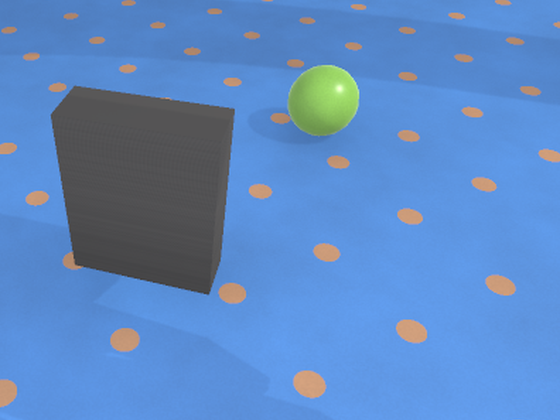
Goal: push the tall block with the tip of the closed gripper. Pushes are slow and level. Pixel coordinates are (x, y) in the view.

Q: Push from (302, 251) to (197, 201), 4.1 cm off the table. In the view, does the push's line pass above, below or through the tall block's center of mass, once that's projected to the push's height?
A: Through it

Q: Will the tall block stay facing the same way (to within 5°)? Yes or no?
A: Yes
